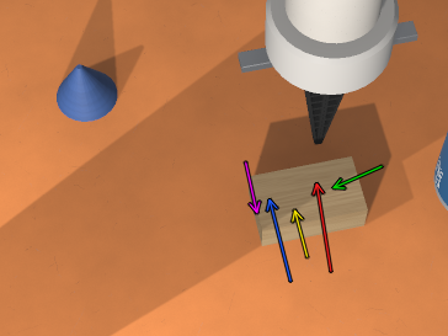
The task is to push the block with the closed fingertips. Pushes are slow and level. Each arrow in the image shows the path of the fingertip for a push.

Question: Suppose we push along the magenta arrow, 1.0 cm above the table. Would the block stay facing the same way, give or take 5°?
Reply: No.
